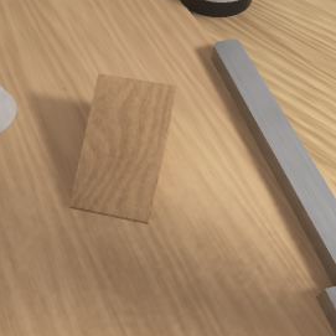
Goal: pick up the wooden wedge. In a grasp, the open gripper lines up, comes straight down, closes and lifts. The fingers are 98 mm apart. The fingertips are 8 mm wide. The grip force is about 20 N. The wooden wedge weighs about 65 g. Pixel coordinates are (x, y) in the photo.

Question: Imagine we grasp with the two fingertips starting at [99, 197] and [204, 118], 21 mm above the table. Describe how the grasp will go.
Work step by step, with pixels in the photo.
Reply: Way in: clear.
The fingers overlap it by 10 mm from their tips.
They meet a corner or a slope.
That's too steep for friction to hold.
Answer: It slips out of the fingers as they lift.
